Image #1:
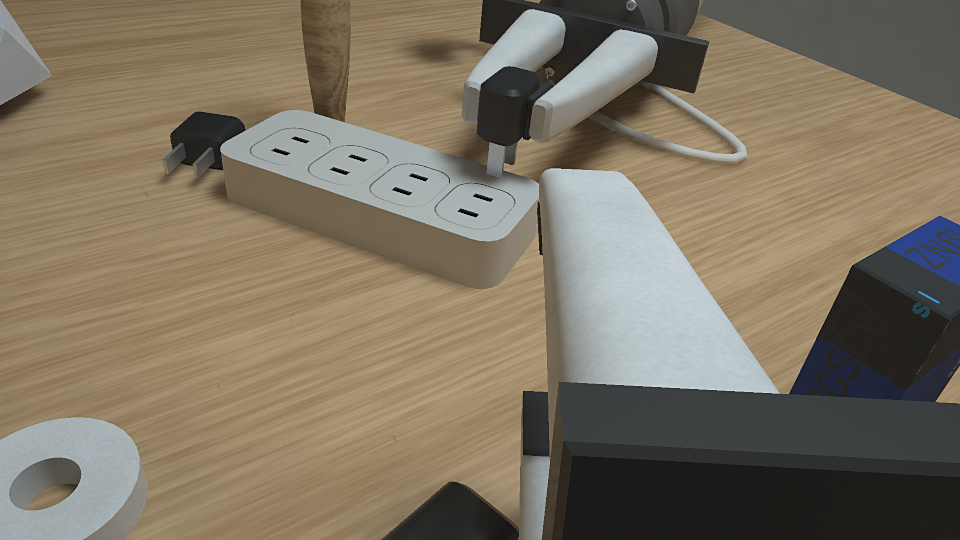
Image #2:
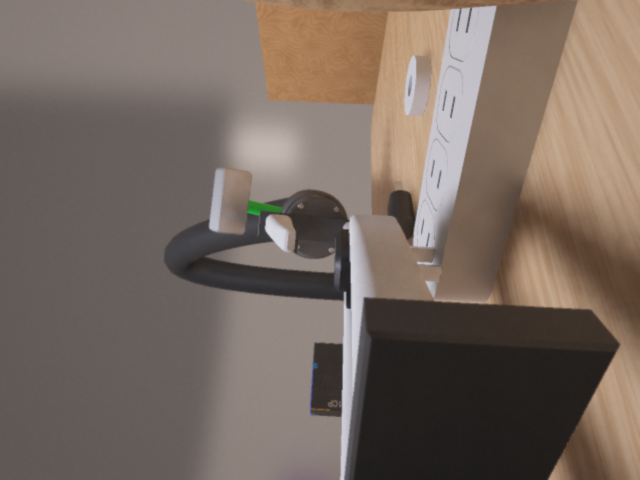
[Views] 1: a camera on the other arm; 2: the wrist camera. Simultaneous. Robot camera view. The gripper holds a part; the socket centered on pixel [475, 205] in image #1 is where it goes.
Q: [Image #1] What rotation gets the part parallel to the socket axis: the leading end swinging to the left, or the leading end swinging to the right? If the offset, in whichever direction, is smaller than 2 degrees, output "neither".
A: neither
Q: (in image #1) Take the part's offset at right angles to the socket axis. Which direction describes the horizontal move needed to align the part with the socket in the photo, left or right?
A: Left
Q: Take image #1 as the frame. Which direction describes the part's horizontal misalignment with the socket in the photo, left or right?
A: Right
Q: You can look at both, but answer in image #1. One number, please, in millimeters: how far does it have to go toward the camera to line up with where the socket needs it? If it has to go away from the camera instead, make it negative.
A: +27.3 mm
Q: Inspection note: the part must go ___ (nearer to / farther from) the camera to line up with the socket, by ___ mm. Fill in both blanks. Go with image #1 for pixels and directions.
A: Nearer to, 27.3 mm
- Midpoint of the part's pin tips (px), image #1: (500, 169)
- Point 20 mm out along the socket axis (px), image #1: (480, 156)
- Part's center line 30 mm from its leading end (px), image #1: (508, 98)
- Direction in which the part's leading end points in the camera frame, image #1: [-0.09, 0.80, 0.59]
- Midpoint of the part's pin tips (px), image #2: (437, 263)
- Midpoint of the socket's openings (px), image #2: (425, 233)
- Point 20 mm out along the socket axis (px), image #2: (379, 231)
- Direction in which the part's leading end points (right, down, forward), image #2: [1.00, 0.05, -0.02]
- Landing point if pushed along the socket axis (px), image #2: (439, 264)
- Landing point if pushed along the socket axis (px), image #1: (500, 172)
